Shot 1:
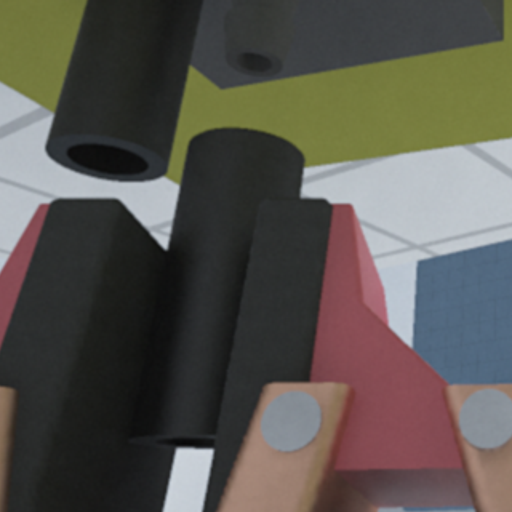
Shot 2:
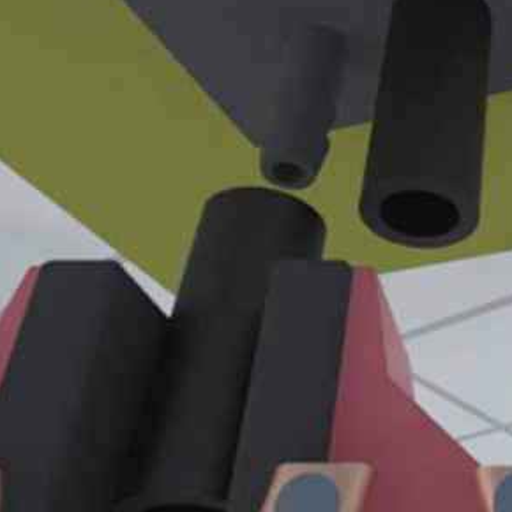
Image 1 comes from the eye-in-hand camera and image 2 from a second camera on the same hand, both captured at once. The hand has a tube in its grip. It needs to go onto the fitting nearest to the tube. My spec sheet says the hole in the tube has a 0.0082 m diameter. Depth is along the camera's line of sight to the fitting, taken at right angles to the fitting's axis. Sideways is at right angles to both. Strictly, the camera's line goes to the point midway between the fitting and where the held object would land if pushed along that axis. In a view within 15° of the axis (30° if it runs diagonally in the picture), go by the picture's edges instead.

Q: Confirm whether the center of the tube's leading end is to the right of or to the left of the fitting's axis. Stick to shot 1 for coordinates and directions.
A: right
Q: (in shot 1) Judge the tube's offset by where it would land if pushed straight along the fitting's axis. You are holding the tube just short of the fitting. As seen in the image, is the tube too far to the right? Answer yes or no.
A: Yes
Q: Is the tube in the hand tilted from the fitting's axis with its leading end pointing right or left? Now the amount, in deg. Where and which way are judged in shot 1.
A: 0.0°
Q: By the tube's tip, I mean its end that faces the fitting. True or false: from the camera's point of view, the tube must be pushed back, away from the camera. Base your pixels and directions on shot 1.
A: False
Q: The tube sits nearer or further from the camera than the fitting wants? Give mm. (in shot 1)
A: Further, 3 mm.
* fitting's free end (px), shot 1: (254, 62)
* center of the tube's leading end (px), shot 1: (248, 152)
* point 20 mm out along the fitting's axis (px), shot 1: (226, 229)
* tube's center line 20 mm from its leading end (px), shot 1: (219, 330)
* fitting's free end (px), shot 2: (288, 173)
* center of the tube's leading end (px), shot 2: (266, 221)
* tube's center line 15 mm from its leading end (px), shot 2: (234, 350)
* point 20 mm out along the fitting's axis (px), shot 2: (251, 327)
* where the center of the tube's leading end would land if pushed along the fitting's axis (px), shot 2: (283, 152)
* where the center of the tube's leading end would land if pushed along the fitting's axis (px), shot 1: (260, 79)
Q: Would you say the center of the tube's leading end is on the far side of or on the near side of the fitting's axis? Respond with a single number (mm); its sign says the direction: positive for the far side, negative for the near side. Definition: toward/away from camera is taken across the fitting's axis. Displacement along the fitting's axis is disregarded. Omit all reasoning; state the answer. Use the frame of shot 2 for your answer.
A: -3
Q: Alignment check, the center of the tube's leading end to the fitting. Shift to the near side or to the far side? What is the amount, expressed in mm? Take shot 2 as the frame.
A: 3 mm to the far side
